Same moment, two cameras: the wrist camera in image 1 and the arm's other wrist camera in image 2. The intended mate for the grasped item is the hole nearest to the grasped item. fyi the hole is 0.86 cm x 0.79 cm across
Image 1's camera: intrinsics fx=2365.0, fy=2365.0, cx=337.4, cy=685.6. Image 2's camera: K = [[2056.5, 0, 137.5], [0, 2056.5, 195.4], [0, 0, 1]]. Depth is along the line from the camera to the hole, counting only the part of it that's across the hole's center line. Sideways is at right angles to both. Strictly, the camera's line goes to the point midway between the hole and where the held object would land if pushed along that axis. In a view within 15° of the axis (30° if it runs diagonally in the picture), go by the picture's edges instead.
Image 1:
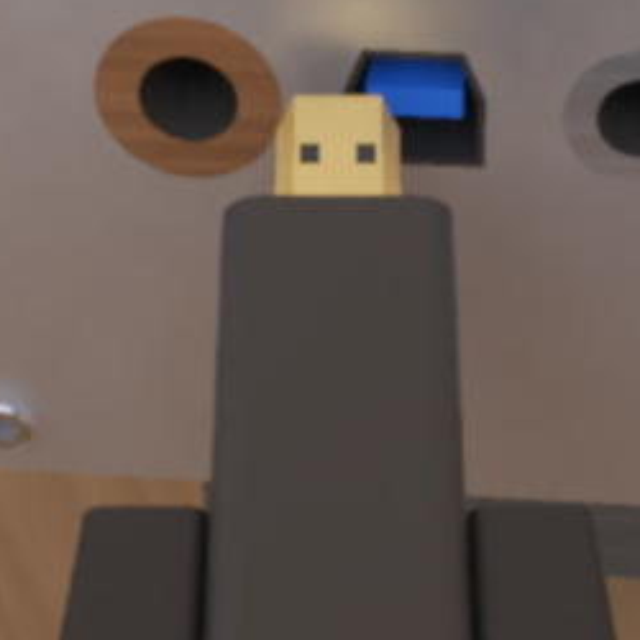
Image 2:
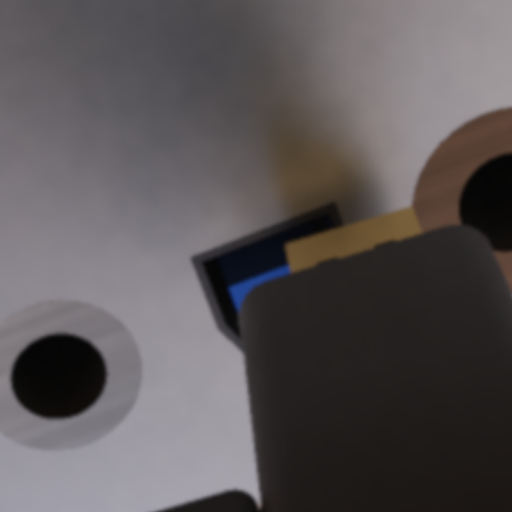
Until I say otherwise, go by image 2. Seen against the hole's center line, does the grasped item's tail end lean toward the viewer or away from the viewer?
Toward

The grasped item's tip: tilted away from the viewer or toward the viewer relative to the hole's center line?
Away

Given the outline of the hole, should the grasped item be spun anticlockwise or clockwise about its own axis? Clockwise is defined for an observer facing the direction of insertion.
Anticlockwise

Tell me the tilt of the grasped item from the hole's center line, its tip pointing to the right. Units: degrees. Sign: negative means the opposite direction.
5.2

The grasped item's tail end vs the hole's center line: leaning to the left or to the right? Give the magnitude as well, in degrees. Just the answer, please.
Left, 5.2°

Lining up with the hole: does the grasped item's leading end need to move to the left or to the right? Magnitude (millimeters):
Left, 5 mm

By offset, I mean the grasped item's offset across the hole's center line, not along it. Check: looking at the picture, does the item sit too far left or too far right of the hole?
Too far right

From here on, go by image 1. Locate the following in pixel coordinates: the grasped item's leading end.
(337, 135)

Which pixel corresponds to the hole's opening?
(413, 108)

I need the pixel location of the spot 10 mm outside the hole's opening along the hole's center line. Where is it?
(399, 201)

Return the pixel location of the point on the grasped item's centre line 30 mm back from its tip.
(337, 486)

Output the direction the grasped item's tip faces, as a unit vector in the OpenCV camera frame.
[0.00, -0.82, 0.57]

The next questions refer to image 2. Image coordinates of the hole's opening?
(284, 289)

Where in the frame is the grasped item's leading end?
(364, 277)

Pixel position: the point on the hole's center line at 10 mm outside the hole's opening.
(318, 361)

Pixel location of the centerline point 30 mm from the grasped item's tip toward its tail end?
(428, 502)

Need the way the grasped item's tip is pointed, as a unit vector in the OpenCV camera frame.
[0.00, -0.32, 0.95]

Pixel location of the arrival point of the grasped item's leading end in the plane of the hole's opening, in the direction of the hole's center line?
(354, 257)

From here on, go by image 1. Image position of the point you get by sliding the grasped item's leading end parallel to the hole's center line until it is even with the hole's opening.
(342, 109)

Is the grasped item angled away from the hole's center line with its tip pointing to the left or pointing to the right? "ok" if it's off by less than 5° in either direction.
Left

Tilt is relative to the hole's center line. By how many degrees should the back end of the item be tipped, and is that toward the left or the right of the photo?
6.9°, toward the left.
